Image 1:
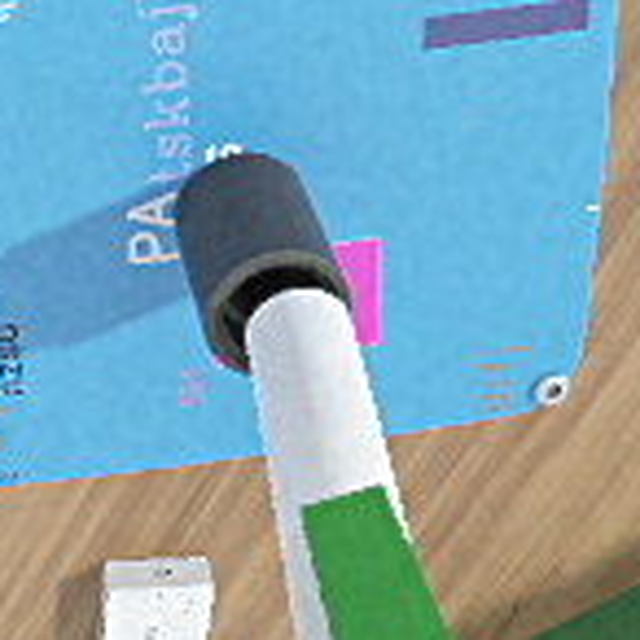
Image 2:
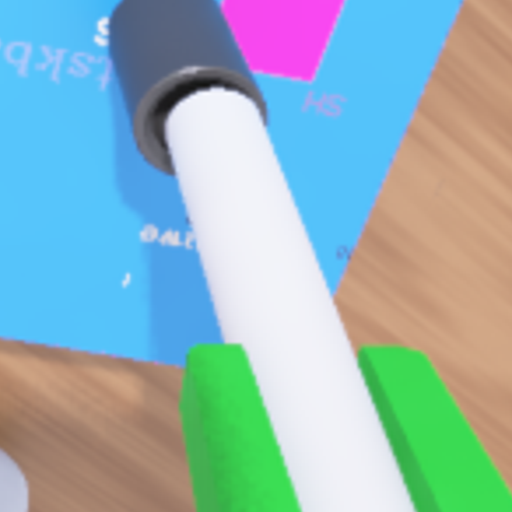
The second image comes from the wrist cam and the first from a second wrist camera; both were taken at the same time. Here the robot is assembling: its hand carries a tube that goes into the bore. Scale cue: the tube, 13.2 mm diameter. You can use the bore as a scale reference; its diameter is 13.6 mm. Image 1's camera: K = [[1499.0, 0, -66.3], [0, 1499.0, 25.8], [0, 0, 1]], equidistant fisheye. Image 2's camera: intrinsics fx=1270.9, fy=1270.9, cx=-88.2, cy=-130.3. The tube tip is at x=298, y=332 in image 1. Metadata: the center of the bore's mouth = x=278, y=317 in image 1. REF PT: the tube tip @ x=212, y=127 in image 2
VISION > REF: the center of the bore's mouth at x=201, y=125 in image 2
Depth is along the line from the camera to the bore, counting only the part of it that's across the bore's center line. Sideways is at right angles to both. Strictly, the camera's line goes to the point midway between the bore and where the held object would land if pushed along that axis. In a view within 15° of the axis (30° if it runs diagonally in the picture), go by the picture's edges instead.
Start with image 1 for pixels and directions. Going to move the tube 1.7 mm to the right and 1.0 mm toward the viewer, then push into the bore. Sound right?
No. That move goes the wrong way. Swing the tube's rear end 5 degrees to the right, pivoting on its tip. Shift the tube 1.7 mm to the left and 1.0 mm toward the viewer. Then slide it straight in.
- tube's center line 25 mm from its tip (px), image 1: x=328, y=465
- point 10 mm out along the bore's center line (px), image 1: x=295, y=364
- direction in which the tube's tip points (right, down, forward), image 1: [0.07, -0.42, 0.91]
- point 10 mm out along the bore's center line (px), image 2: x=217, y=168
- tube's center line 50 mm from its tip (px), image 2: x=316, y=433
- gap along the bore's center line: 3.0 mm
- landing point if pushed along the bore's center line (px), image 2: x=208, y=115
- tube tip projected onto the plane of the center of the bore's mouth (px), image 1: x=293, y=318
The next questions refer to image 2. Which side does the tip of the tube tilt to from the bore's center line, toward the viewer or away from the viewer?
toward
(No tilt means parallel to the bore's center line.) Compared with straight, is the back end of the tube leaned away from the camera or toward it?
Away from the camera
